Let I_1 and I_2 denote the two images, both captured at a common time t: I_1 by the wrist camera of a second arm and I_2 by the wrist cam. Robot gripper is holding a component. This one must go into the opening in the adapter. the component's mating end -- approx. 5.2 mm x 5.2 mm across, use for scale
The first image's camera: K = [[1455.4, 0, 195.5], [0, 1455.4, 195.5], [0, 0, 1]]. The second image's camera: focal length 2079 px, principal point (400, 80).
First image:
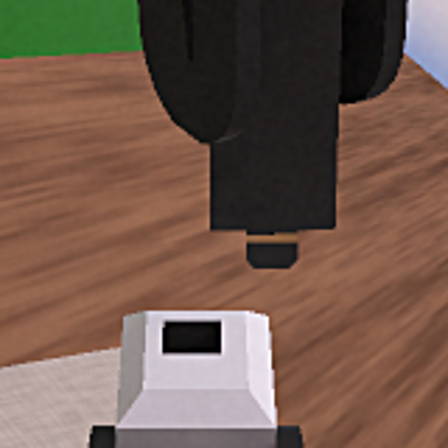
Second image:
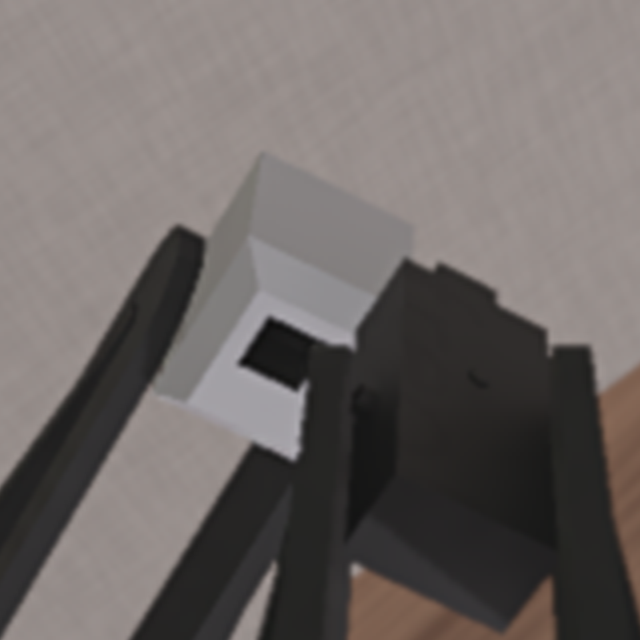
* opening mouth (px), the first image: (191, 337)
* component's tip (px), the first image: (271, 259)
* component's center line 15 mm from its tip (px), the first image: (272, 129)
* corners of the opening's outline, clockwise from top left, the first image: (163, 320), (220, 320), (221, 354), (162, 354)
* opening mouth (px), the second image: (283, 354)
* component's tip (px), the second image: (450, 290)
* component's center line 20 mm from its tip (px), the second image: (450, 443)
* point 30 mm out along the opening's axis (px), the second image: (251, 617)
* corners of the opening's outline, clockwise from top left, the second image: (268, 314), (331, 343), (297, 393), (235, 364)
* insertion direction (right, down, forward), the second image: [0.02, -0.47, 0.88]
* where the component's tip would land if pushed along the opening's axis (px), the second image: (450, 284)
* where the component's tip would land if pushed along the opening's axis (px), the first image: (271, 265)
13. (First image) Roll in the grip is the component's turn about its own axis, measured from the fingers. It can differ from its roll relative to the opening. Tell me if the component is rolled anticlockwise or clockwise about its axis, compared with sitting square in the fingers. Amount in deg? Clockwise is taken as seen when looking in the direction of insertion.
clockwise, 31°
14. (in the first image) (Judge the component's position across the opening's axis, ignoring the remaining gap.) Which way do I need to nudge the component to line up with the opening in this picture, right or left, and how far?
Left, 7.8 mm
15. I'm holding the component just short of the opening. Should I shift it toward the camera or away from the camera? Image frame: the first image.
I should shift it toward the camera.
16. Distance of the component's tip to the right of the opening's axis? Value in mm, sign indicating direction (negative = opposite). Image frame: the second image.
12.8
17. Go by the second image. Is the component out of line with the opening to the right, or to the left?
right
